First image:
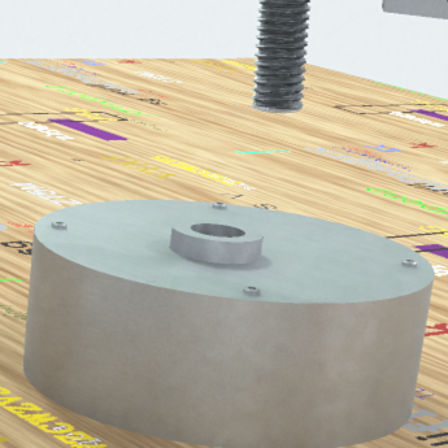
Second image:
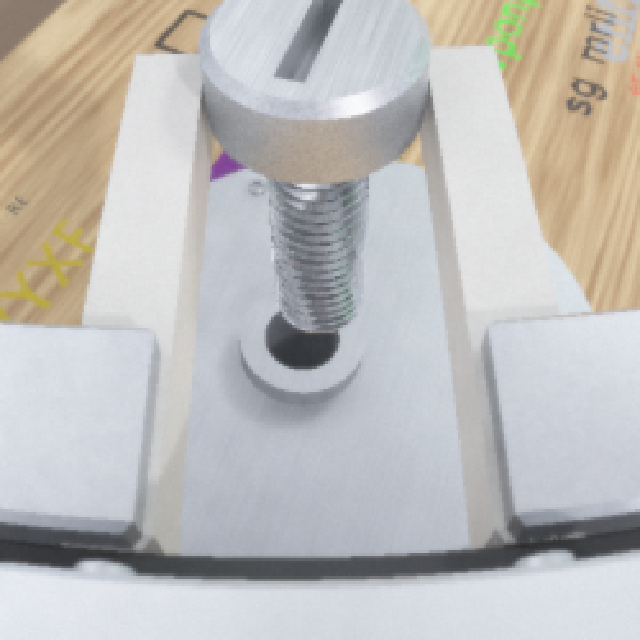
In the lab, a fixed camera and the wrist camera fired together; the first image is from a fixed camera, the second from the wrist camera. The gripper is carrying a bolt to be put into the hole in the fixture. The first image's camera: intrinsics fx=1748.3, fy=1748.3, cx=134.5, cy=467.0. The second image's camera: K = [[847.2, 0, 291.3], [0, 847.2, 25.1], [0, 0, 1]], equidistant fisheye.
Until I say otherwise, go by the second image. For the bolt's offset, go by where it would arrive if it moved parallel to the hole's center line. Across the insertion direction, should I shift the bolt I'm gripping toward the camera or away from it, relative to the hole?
I should shift it away from the camera.
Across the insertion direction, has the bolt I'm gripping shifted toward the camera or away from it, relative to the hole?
It has shifted toward the camera.
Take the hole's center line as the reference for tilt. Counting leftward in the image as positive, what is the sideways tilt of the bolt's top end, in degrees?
4°
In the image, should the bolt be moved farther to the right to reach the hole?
No
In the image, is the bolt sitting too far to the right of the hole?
Yes
